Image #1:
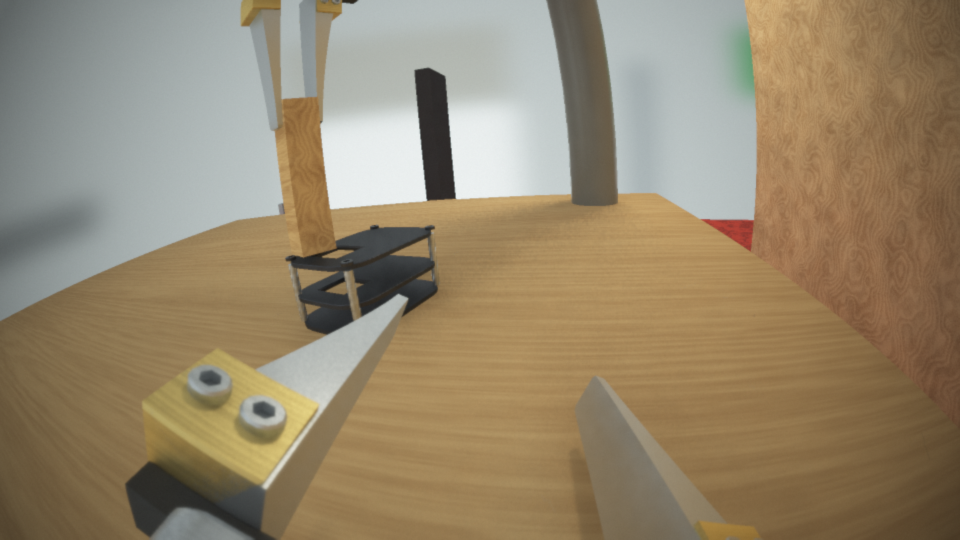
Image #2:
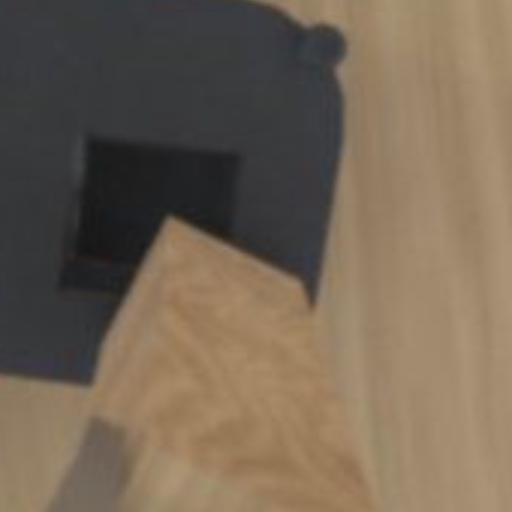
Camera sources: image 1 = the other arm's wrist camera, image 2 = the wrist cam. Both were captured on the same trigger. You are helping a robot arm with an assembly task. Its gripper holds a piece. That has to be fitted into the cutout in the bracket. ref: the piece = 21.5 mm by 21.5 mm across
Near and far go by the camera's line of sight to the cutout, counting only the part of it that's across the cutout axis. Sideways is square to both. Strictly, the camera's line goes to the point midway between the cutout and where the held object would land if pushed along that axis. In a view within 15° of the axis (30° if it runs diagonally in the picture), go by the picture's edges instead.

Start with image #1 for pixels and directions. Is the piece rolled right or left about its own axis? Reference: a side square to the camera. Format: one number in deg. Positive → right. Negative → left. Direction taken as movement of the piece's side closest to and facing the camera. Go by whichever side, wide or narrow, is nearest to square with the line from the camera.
+19
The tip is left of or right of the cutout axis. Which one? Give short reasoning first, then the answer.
Tip at x=313, y=251, cutout at x=337, y=251
Gap along the axis ≈ 2.4 mm
Pushed straight in, it lands at x=314, y=254
Its miss has a component of 23.5 px left
Scale that way ≈ 1.64 px/mm
Offset = 23.5 / 1.64 = 14.3 mm
=> Left
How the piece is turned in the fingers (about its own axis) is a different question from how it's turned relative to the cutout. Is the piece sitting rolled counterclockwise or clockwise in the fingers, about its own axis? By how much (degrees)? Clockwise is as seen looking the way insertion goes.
3 degrees clockwise
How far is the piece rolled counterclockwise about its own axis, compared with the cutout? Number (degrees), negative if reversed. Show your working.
Across its tip, its midline runs from x=297, y=255 to x=329, y=246
Matched to the cutout, that would run from x=300, y=255 to x=326, y=246
So it's rolled about 19° clockwise
=> -19
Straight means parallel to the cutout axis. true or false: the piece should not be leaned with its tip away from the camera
false
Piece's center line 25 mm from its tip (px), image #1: x=306, y=209
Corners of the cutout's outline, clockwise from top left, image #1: x=312, y=255, x=338, y=245, x=363, y=246, x=336, y=257
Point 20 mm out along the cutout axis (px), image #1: x=332, y=218
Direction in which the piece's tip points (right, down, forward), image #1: [0.09, 0.96, 0.27]
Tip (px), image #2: x=200, y=312
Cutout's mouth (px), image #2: x=150, y=225
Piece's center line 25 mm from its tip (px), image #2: x=202, y=365
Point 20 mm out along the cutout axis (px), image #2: x=150, y=253
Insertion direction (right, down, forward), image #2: [-0.01, -0.20, 0.98]
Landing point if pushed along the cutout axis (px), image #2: x=200, y=308
